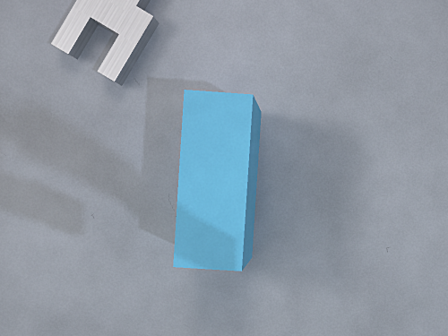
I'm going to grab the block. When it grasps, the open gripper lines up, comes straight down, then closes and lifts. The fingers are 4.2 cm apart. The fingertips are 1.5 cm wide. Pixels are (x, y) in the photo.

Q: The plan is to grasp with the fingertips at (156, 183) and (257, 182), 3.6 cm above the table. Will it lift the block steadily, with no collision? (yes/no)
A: yes
